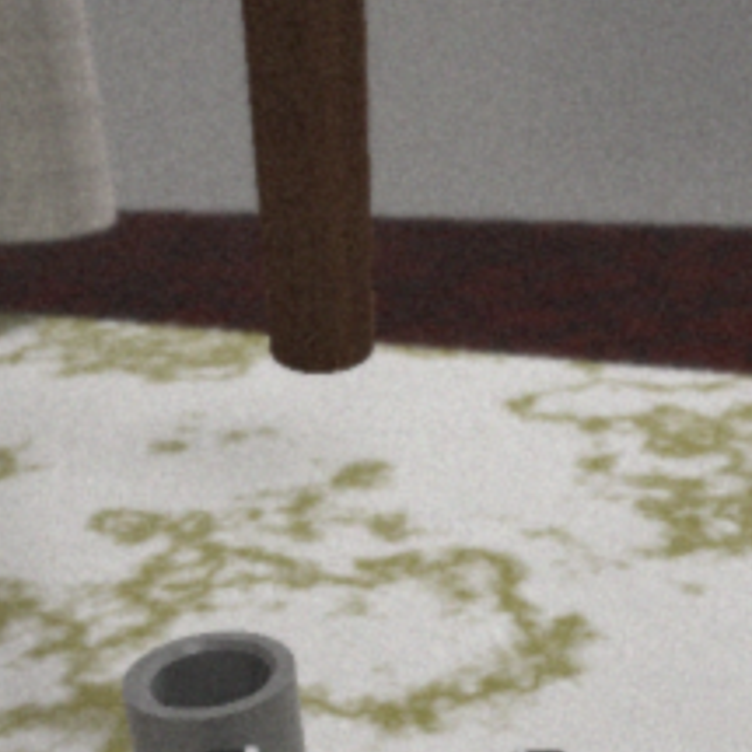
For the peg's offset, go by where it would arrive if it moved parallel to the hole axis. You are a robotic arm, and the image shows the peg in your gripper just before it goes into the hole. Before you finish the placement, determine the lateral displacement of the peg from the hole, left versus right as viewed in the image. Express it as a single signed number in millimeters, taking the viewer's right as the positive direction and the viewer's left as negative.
+19.2 mm
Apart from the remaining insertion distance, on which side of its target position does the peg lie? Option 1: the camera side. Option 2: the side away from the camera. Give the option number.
2
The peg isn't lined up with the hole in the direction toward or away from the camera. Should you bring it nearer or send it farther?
Nearer
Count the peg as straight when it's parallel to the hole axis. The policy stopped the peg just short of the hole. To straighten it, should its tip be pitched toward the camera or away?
Its tip should be pitched toward the camera.
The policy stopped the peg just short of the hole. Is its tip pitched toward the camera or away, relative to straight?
Its tip is pitched away from the camera.
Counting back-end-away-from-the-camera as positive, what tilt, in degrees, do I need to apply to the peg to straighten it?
15 degrees
